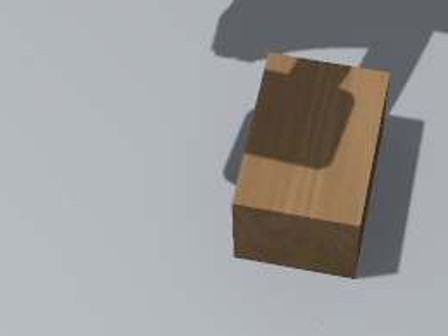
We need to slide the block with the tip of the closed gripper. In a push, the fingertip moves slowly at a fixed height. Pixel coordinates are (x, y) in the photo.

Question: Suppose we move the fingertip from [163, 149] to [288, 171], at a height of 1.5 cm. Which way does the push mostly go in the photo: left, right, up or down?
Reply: right

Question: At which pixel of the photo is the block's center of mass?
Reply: [311, 165]

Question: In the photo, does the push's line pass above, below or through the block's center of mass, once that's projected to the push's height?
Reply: Through it

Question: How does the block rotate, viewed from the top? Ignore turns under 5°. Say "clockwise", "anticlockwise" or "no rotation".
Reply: no rotation
